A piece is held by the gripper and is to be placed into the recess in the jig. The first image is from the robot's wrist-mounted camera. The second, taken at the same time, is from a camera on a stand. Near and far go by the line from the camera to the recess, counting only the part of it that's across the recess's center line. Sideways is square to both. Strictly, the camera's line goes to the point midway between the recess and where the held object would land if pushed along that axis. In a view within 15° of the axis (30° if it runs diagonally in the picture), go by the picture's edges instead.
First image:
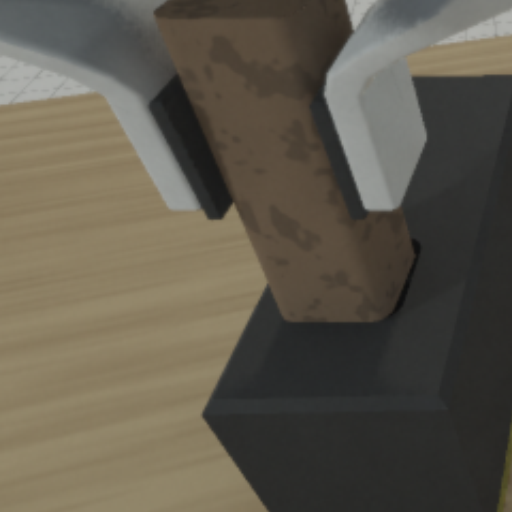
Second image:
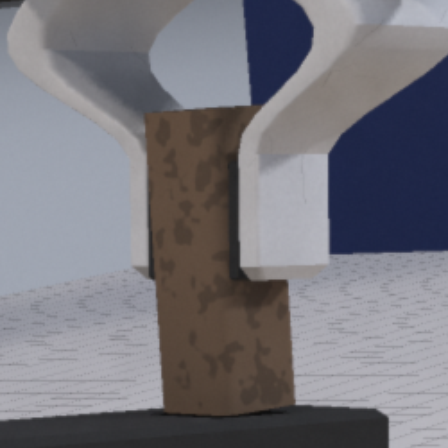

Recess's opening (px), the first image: (356, 276)
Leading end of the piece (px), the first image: (351, 283)
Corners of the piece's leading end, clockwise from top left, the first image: (317, 248), (418, 248), (388, 322), (275, 322)
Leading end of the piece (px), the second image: (229, 407)
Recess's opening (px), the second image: (220, 413)
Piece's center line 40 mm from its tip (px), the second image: (212, 137)
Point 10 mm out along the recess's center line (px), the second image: (219, 345)
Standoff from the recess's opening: 0.7 mm
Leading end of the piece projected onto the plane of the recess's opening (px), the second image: (229, 412)
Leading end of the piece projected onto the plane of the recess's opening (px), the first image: (352, 286)
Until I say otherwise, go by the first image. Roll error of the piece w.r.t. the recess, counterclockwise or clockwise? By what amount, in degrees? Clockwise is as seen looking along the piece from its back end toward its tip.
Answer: Clockwise, 1°
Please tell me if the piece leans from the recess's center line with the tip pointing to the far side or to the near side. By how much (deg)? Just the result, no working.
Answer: Near side, 4°
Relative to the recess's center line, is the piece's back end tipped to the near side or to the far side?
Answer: Far side
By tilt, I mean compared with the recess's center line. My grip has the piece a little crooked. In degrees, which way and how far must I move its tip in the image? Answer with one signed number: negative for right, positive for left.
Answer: -2°
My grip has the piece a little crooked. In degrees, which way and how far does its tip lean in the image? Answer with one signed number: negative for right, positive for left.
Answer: 2°
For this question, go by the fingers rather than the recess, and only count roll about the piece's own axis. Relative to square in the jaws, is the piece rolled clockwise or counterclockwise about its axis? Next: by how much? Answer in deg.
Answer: 0°
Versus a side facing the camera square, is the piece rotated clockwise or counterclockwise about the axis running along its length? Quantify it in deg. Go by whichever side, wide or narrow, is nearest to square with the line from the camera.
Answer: Clockwise, 30°
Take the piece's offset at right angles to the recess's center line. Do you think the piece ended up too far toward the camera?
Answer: Yes
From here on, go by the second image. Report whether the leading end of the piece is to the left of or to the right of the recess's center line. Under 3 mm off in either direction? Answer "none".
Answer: none
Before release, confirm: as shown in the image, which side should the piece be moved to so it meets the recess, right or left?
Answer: Left
